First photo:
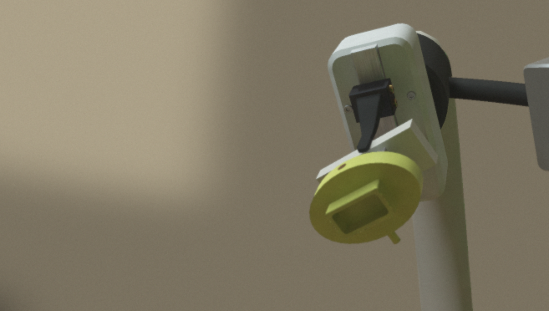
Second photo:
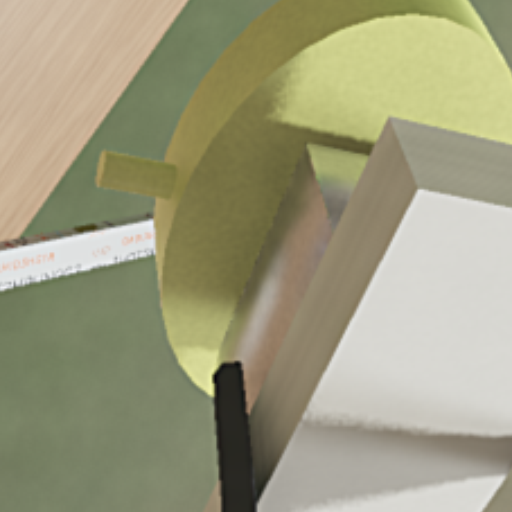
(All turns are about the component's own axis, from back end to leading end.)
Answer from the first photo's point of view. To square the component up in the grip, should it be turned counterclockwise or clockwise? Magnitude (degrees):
clockwise, 19 deg
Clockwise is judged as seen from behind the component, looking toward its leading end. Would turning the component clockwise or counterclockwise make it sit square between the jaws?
counterclockwise
